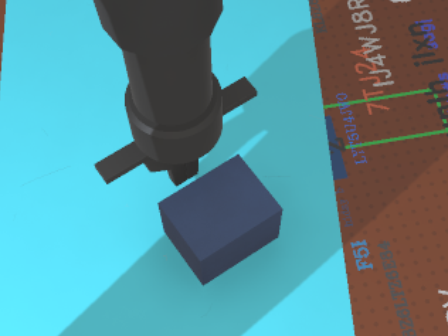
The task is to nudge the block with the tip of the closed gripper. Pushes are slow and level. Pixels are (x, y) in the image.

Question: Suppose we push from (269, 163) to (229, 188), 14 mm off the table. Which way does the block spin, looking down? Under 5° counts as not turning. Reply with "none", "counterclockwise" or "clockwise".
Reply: counterclockwise
